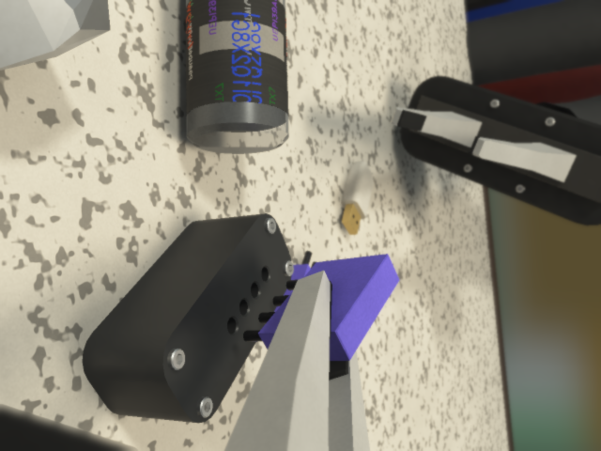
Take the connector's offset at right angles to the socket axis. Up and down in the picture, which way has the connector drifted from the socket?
Down
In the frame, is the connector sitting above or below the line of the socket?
Below
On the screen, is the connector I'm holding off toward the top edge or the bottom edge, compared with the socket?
bottom
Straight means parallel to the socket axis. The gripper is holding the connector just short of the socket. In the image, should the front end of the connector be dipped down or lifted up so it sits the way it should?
up
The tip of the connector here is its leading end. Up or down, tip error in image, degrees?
Down 2°
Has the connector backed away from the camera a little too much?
No
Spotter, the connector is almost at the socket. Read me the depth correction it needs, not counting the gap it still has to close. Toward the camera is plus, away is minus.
-2.1 mm
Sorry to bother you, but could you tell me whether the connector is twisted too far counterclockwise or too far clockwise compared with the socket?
Clockwise
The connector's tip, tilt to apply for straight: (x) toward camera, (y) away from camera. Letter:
x
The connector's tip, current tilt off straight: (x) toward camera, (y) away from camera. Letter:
y
